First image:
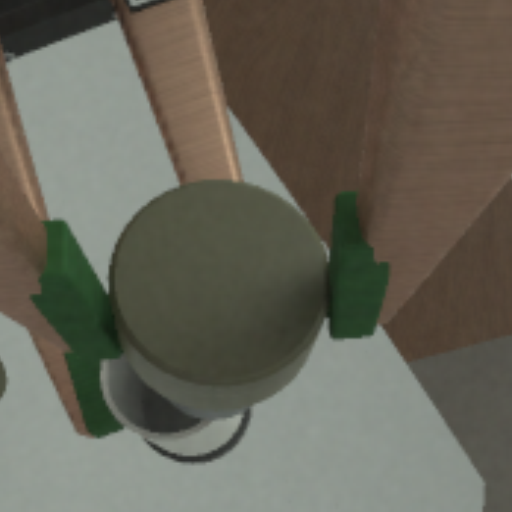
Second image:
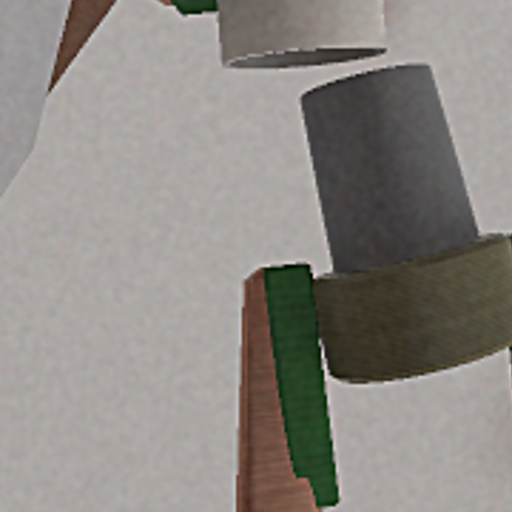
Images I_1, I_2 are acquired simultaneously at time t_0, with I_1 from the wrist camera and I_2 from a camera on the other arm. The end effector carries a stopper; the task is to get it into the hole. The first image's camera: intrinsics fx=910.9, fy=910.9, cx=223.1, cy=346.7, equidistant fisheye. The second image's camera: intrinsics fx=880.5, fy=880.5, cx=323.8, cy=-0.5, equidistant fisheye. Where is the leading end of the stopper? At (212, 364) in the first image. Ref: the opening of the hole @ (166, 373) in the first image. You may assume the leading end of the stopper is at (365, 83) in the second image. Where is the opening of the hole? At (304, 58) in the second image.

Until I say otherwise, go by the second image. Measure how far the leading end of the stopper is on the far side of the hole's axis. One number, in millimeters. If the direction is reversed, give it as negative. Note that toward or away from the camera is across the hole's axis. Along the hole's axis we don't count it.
2.2
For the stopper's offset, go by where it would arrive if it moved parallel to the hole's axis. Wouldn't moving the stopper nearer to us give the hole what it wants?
Yes
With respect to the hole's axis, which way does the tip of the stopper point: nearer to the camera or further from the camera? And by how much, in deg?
further, 5 deg
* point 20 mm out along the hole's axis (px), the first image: (150, 354)
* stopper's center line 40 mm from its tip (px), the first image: (219, 283)
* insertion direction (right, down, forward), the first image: [0.07, 0.19, 0.98]
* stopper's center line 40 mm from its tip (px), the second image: (426, 336)
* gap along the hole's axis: 4.4 mm
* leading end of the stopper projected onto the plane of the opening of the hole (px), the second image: (362, 55)
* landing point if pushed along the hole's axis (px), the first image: (214, 368)
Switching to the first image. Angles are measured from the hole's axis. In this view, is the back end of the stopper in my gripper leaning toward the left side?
No
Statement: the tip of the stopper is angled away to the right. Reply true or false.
false
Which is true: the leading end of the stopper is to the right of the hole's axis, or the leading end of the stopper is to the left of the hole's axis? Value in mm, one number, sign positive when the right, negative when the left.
9.2
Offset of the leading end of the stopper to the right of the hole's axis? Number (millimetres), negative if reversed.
9.2
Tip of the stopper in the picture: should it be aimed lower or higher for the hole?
higher
